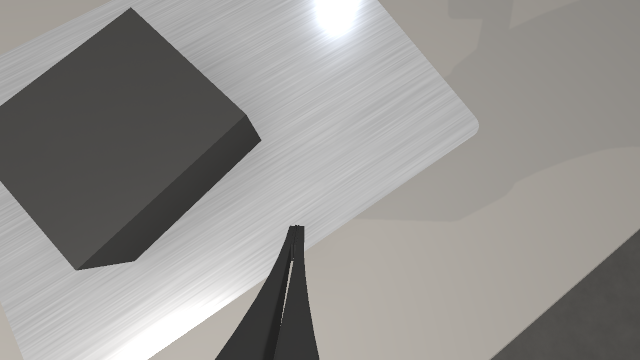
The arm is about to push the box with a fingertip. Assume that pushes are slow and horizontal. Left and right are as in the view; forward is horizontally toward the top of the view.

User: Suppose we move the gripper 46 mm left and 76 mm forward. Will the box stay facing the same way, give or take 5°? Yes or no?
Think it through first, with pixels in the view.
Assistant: The push goes from (297, 231) to (220, 99).
In the view, it goes mostly up.
The center of mass is at (132, 138). Projected to the push's height, it's at (144, 144).
The push's line passes right of the center of mass.
Pushing up, right of the center of mass, turns it counterclockwise.
Answer: No
